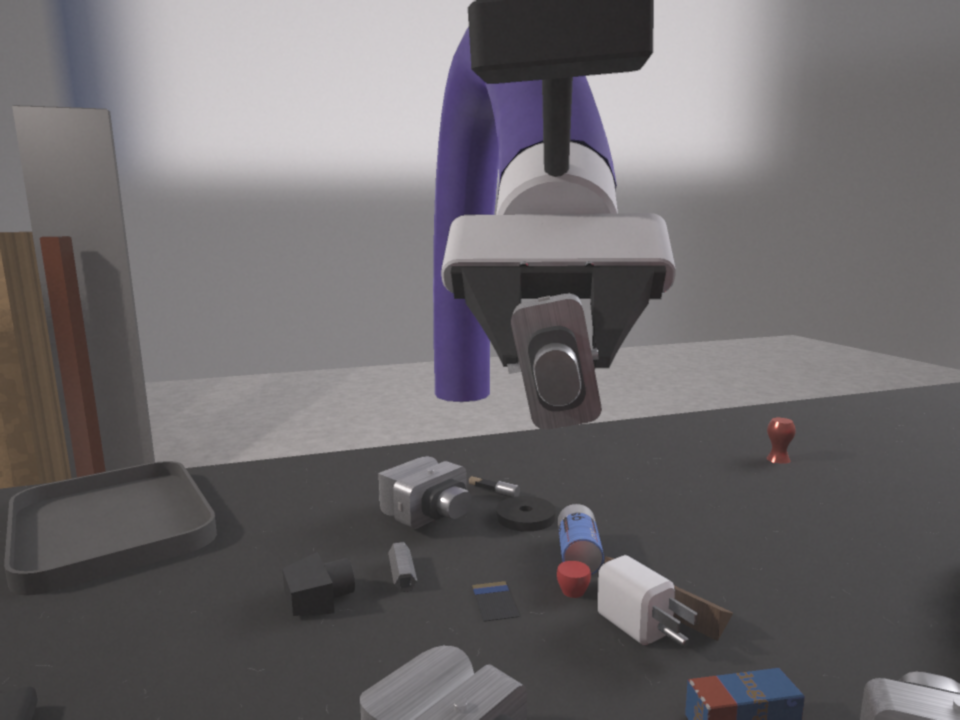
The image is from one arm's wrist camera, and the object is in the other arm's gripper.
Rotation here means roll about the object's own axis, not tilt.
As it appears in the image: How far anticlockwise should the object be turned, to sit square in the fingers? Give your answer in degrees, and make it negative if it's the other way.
-12
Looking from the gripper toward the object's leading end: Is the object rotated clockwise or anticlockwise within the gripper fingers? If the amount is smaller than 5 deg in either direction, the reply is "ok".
Clockwise
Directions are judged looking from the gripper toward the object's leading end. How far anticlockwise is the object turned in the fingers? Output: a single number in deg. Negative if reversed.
-12
